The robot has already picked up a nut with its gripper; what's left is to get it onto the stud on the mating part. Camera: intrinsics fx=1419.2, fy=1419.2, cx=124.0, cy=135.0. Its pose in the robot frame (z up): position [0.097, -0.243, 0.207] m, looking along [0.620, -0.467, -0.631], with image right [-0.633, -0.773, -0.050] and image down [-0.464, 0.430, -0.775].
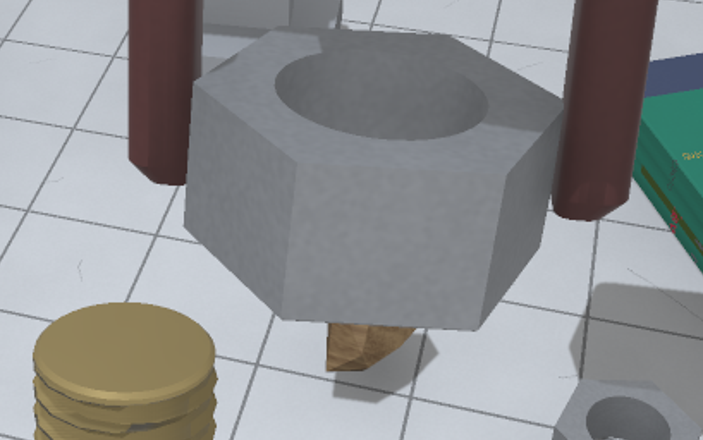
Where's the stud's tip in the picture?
[124, 344]
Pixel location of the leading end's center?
[360, 240]
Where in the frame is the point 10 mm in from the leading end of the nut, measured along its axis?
[375, 133]
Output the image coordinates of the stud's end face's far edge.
[132, 302]
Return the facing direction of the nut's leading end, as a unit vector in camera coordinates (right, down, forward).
[-0.04, 0.89, 0.45]
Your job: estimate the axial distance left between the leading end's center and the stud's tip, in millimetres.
8.9 mm
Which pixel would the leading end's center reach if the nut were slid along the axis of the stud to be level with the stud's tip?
[354, 332]
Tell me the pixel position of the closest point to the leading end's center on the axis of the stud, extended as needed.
[124, 251]
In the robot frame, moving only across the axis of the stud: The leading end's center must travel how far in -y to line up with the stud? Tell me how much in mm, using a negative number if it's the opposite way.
-16.4
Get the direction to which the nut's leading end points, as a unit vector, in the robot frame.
[-0.11, 0.20, -0.97]
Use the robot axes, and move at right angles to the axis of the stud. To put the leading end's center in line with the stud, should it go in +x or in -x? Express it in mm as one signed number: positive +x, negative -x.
10.9
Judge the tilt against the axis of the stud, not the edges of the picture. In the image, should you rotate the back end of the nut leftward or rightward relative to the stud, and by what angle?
Leftward, 3°
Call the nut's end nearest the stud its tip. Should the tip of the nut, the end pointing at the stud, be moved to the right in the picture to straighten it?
Yes
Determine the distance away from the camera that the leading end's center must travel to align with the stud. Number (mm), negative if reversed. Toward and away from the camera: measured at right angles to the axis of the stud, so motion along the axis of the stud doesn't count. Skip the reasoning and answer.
-3.8
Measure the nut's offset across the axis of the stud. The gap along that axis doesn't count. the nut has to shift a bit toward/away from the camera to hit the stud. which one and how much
toward, 3.8 mm
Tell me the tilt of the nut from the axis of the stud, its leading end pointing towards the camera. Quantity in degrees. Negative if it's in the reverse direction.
-4
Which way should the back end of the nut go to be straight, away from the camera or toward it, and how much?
Away from the camera, 4 degrees.
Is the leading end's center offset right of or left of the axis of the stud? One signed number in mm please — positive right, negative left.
19.4
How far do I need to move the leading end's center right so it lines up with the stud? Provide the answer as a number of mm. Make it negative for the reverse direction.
-19.4
